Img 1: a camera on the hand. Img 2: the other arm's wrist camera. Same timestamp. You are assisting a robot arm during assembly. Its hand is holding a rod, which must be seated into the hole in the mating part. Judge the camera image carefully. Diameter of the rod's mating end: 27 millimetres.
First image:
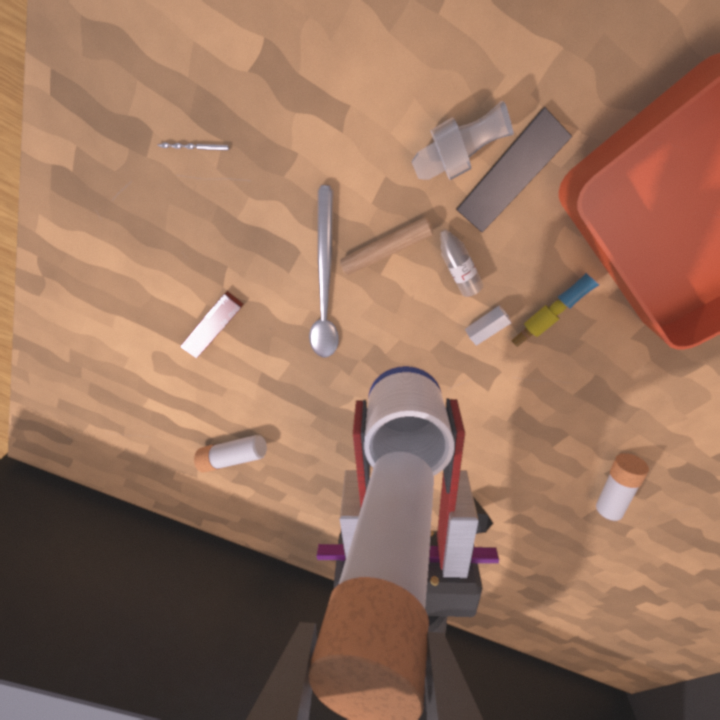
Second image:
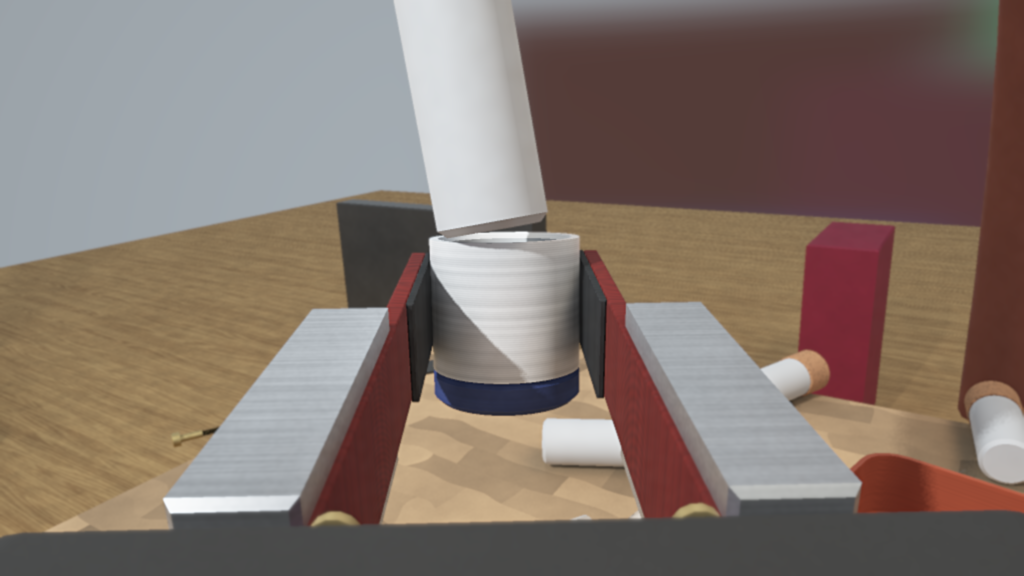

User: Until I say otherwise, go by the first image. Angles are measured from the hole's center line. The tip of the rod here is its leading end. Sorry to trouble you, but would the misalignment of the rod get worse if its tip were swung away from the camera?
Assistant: Yes

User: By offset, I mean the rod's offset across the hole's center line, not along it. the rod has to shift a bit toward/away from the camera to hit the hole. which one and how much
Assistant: toward, 12.1 mm

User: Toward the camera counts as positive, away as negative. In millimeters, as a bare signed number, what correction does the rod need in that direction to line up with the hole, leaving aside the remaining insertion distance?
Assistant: 12.1

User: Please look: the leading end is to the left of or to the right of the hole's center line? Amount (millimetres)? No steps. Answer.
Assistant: Left, 3.2 mm

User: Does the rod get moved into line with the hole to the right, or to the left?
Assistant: right
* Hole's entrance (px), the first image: (408, 448)
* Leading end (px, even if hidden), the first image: (403, 474)
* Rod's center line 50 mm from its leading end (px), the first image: (384, 577)
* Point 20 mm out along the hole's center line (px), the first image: (411, 481)
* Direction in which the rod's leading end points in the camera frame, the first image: [0.23, -0.40, 0.89]
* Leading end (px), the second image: (494, 229)
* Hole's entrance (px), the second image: (504, 237)
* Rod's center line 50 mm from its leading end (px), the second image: (455, 19)
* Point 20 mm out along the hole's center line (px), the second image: (503, 158)
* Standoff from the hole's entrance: 2.7 mm
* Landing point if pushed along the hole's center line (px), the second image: (494, 240)
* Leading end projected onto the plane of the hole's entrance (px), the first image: (403, 469)

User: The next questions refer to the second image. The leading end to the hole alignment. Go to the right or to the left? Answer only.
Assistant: Right

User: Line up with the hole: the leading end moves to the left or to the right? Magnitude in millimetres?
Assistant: Right, 2.6 mm
